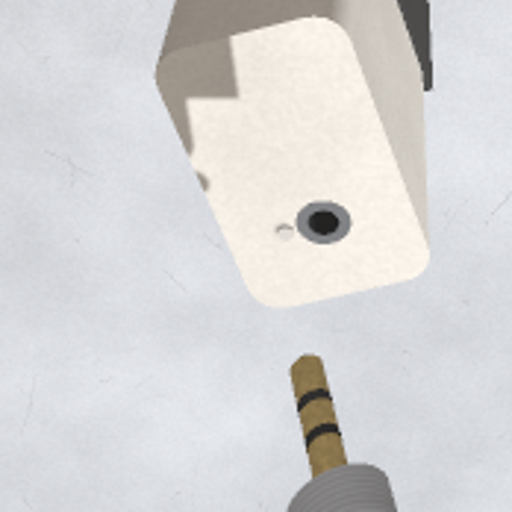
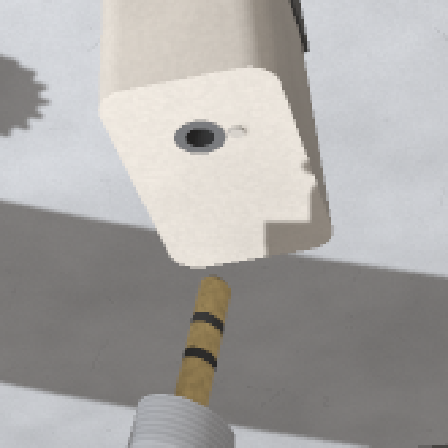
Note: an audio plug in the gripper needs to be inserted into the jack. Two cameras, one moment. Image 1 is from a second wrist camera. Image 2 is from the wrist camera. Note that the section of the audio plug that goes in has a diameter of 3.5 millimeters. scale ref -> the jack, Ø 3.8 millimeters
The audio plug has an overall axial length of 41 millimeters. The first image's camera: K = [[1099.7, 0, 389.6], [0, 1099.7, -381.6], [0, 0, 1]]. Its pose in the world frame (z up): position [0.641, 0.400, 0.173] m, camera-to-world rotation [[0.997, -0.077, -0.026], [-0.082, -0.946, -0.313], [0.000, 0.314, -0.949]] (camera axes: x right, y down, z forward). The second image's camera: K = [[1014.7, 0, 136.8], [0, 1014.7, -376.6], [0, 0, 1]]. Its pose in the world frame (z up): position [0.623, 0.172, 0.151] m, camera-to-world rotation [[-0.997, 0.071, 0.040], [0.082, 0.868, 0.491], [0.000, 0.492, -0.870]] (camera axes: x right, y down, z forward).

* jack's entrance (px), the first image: (323, 222)
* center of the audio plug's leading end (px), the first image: (305, 363)
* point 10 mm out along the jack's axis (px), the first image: (318, 298)
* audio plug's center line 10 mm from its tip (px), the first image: (327, 460)
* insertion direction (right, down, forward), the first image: [0.00, -0.31, 0.95]
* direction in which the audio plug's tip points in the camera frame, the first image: [-0.29, -0.32, 0.90]
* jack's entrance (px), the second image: (200, 137)
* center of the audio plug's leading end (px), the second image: (216, 282)
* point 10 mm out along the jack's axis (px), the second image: (204, 217)
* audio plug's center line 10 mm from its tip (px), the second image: (195, 380)
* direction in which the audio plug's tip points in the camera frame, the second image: [0.29, -0.46, 0.84]
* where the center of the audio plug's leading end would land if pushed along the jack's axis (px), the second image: (207, 136)
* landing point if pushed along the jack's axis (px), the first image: (315, 223)
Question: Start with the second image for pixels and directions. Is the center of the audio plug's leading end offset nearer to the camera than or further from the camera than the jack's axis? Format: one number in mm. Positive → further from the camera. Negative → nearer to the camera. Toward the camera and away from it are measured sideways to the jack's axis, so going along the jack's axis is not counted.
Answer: 0
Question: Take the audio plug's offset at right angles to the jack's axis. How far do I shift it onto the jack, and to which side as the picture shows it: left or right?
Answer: 1 mm to the left
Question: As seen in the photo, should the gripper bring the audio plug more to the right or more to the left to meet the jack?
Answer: It should bring it more to the left.
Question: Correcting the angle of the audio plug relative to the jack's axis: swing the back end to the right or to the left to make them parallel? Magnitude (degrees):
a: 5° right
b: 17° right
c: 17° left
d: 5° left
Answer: b
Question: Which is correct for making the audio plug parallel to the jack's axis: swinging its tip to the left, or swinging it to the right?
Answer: left
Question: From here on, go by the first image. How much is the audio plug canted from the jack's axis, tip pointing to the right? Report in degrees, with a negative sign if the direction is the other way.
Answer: -17
